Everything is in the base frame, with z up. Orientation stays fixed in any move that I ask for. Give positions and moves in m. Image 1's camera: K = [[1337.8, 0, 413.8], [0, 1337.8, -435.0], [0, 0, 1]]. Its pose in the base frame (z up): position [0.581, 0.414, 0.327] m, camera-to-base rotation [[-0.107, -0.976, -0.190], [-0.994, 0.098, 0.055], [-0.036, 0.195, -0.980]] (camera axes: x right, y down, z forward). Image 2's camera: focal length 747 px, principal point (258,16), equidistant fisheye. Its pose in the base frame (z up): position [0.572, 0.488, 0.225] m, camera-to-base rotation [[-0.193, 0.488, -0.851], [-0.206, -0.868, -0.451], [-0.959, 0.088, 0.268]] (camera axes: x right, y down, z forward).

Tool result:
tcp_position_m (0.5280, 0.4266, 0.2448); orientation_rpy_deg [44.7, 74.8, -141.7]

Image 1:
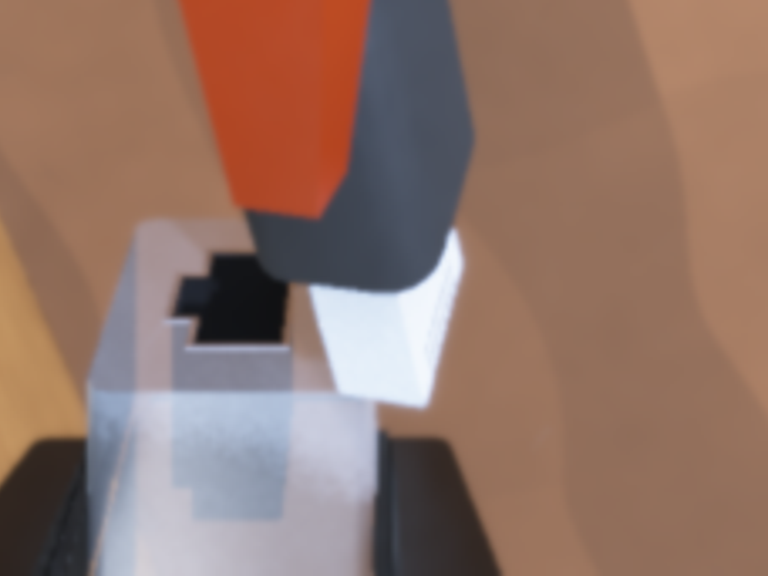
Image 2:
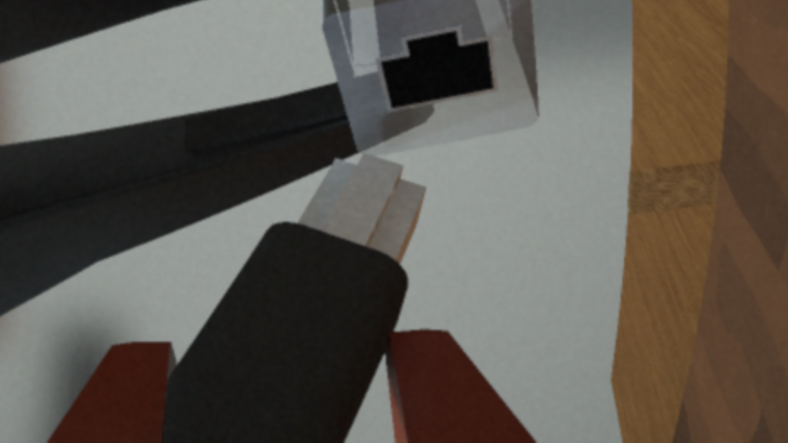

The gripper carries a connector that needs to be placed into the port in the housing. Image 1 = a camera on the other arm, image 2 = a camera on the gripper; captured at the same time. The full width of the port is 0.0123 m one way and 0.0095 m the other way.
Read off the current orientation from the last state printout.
[44.7, 74.8, -141.7]
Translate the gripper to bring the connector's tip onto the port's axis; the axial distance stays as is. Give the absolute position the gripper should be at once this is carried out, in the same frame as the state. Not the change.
(0.5286, 0.4403, 0.2358)
